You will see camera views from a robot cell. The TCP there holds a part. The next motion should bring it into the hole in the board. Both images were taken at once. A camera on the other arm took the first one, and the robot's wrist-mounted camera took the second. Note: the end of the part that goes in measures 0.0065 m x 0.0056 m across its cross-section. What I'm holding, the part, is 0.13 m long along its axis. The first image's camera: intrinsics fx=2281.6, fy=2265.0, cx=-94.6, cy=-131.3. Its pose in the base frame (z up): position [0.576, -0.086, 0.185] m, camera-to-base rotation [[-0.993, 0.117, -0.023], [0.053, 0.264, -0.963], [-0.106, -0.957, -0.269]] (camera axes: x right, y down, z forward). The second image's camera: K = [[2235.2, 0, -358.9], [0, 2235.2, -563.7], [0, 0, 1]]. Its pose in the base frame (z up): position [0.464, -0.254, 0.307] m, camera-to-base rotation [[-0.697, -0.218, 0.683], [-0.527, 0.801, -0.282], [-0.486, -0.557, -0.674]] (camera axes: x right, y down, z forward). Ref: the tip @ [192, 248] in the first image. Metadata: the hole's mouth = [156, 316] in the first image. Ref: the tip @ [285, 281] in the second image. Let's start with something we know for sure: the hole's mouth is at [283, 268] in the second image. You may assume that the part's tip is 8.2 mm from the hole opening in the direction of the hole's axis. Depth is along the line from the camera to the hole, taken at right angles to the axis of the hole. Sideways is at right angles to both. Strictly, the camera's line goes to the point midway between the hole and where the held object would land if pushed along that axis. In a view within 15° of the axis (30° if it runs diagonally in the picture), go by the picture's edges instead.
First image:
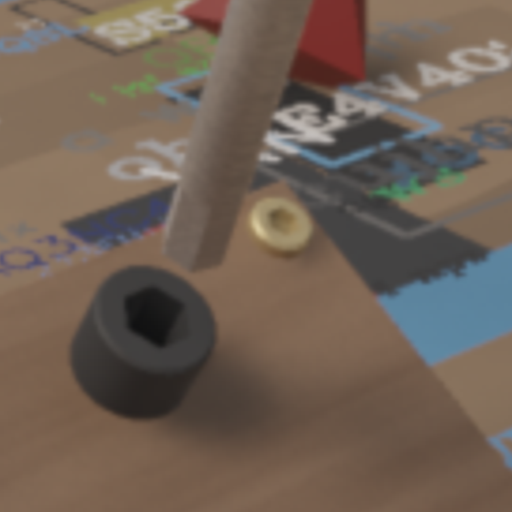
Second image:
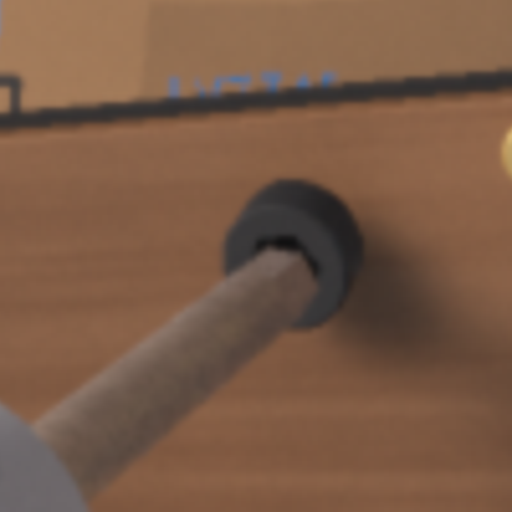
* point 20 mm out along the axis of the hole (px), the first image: [224, 195]
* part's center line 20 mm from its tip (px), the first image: [236, 109]
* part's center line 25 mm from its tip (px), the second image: [198, 351]
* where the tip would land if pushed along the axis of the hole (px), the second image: [302, 252]
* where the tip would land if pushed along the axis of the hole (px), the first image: [165, 296]
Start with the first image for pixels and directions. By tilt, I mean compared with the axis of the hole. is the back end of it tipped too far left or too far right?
left
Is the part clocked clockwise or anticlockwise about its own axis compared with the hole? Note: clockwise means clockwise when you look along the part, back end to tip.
clockwise
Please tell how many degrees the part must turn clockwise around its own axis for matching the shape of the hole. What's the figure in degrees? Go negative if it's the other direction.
-12
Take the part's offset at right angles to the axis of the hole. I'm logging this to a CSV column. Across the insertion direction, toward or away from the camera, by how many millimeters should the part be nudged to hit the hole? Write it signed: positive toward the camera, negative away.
2.7
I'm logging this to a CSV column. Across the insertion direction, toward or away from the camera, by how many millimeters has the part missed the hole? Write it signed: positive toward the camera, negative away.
-2.7
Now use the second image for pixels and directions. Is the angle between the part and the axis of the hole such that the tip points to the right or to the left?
right
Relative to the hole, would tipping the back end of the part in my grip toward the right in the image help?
Yes
